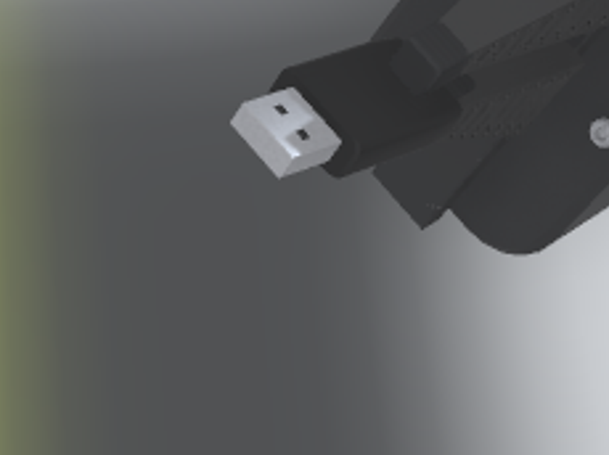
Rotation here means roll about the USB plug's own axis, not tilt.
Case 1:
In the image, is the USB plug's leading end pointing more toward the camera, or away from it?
Toward
